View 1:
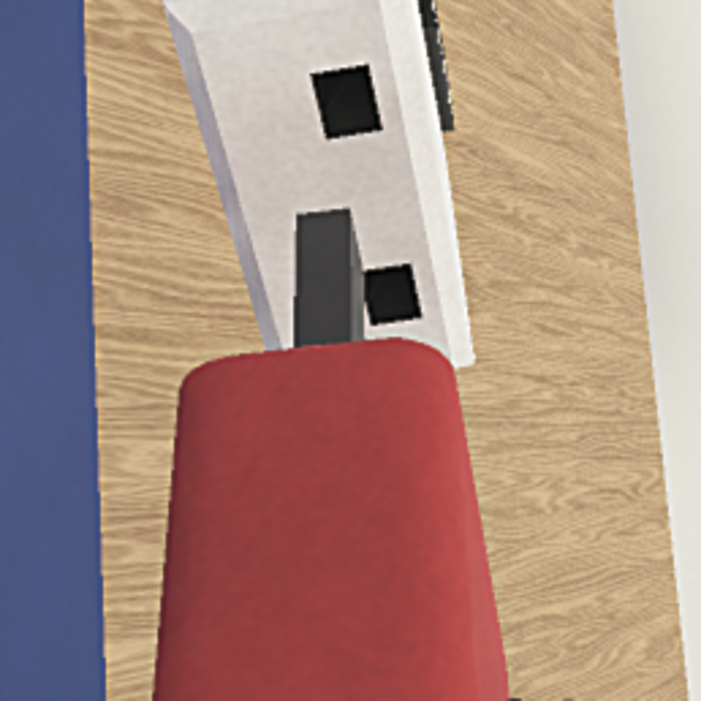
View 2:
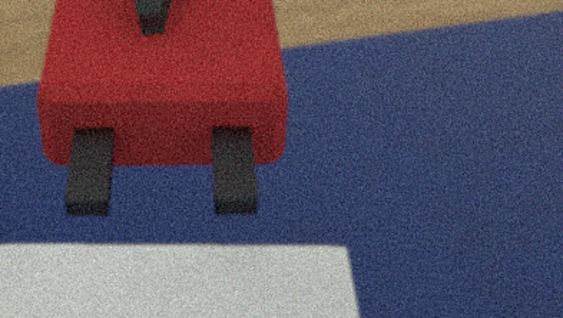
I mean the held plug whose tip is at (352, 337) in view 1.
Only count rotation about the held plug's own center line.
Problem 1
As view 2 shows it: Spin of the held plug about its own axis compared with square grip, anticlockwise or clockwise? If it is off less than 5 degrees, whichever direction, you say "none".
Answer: clockwise
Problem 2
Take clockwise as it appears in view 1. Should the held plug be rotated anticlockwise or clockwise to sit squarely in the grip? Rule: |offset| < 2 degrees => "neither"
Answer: clockwise
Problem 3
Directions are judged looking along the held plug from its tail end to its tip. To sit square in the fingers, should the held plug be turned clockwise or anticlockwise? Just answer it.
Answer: clockwise
